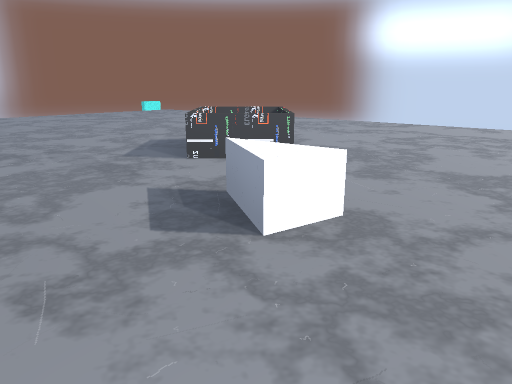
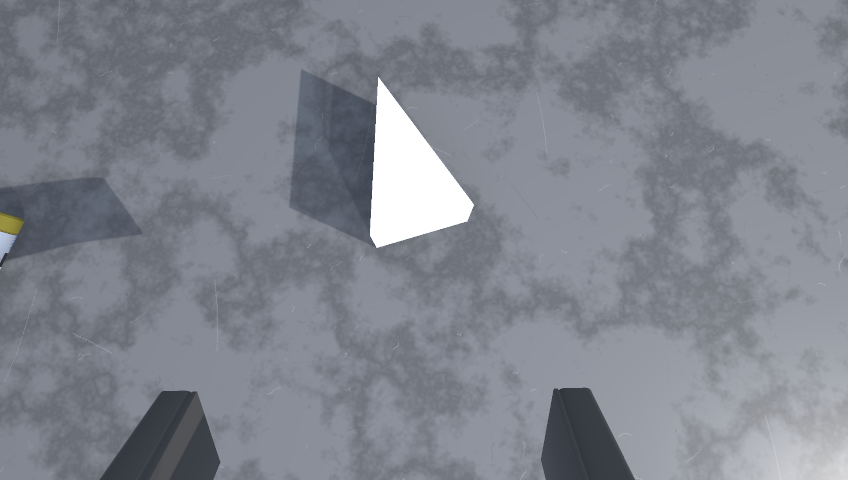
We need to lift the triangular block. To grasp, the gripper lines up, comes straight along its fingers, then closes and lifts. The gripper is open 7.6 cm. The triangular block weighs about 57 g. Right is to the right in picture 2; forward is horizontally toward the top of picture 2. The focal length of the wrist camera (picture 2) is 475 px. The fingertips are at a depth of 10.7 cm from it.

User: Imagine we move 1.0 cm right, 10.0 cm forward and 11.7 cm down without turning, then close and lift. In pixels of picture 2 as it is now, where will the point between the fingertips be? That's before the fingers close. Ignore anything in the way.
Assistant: (422, 172)

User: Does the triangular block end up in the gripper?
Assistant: Yes

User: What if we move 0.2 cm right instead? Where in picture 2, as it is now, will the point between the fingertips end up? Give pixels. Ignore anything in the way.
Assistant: (389, 426)

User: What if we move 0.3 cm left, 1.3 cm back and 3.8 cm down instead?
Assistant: (379, 445)

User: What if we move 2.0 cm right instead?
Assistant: (465, 426)

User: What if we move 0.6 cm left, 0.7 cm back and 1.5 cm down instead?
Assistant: (359, 444)
